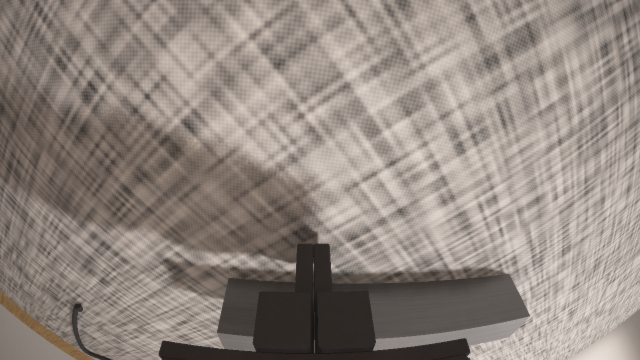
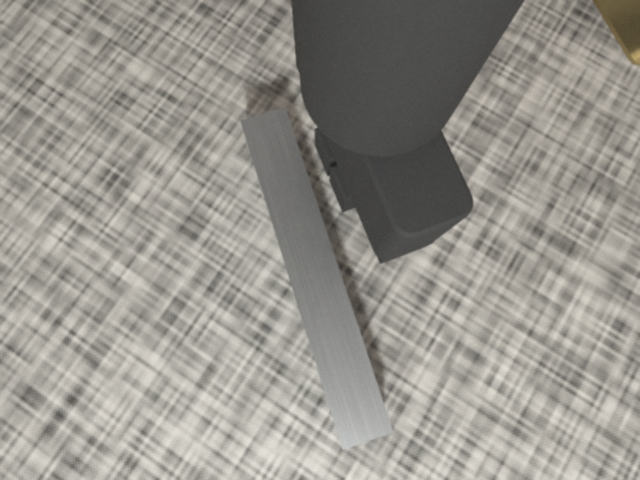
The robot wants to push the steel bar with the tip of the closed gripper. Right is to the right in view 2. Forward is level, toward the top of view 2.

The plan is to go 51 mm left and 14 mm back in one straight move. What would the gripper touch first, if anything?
The steel bar
